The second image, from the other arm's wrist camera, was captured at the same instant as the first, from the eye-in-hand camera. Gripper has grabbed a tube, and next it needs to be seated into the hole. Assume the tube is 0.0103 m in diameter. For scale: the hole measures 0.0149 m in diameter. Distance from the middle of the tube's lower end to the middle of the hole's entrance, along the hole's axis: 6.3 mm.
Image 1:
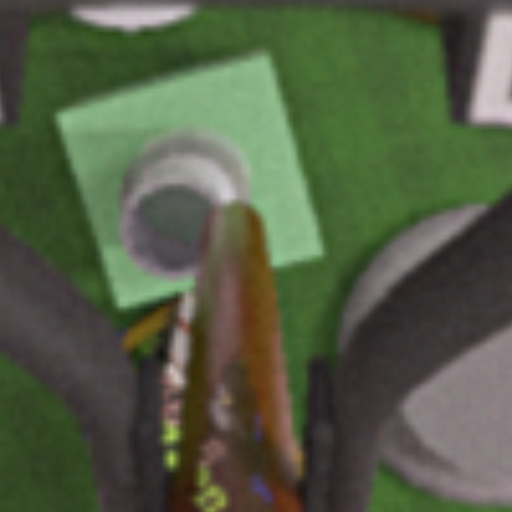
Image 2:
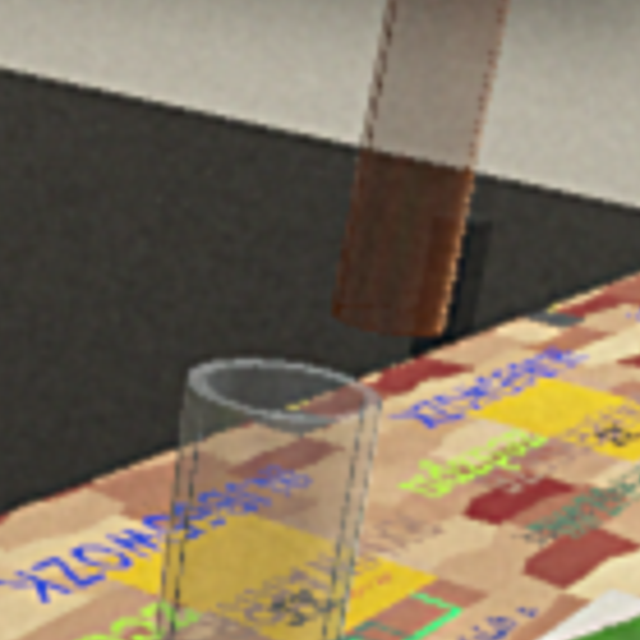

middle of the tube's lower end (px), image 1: (234, 231)
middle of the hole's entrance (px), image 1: (175, 228)
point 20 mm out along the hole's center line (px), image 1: (167, 248)
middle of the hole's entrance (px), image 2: (285, 389)
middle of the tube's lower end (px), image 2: (386, 319)
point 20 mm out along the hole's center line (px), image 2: (318, 168)
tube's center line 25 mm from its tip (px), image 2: (440, 38)
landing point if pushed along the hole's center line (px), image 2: (374, 386)
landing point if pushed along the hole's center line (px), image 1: (235, 225)

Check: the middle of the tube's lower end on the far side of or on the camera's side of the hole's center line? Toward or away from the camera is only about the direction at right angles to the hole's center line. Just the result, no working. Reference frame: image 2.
far side

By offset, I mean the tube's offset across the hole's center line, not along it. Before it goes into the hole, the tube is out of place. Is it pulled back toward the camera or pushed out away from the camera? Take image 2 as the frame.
Pushed out

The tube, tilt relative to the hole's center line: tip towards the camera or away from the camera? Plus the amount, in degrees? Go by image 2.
0°

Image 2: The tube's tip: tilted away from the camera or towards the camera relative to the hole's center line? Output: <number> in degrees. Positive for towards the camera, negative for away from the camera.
0
